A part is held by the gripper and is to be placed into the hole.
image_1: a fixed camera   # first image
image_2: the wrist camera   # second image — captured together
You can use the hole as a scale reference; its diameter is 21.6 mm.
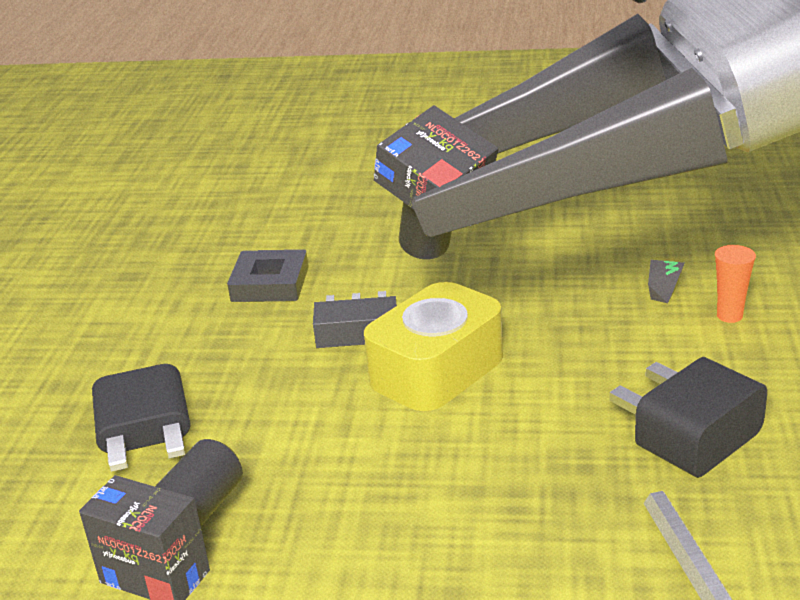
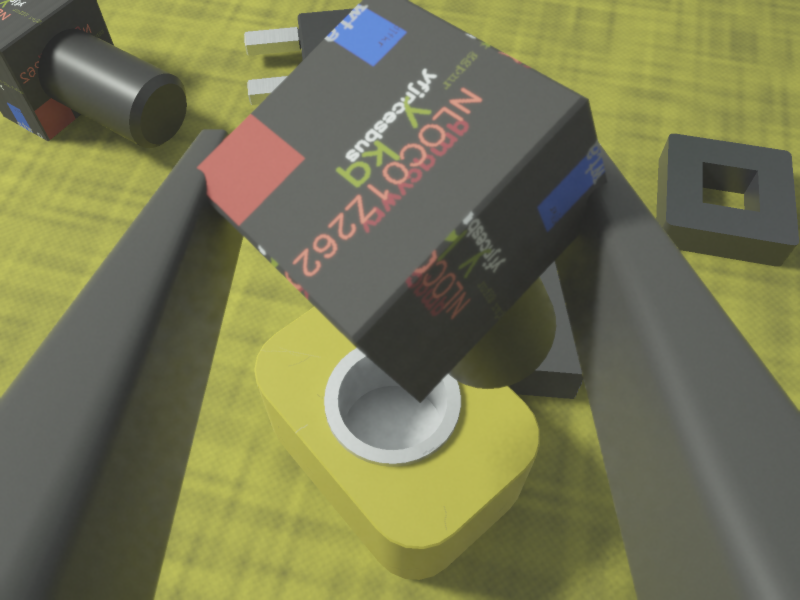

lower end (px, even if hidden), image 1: (423, 243)
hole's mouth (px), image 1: (434, 315)
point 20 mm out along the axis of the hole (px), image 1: (432, 273)
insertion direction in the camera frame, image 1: [0.07, 0.85, 0.52]
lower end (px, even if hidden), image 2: (495, 332)
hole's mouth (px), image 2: (392, 398)
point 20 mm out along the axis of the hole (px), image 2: (392, 349)
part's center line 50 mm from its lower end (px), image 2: (386, 170)
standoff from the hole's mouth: 24.8 mm
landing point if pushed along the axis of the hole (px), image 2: (481, 394)
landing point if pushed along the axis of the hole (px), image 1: (427, 294)
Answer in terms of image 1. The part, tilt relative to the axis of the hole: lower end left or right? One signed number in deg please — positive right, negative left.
-8.5
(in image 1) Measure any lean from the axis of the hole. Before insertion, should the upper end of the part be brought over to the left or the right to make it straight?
left
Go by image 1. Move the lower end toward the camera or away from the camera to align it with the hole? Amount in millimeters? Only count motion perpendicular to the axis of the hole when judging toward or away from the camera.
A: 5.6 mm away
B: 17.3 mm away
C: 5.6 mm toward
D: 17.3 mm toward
D
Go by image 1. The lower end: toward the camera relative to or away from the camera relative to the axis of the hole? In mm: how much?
away, 17.3 mm
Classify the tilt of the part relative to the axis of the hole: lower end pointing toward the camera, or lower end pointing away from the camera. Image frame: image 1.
away
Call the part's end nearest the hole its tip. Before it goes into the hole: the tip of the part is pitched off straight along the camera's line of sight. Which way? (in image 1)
Away from the lens
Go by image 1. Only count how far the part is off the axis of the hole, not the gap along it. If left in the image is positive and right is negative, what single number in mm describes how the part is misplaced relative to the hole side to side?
+2.5 mm
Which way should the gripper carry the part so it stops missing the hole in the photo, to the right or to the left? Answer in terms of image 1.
It should carry it to the right.
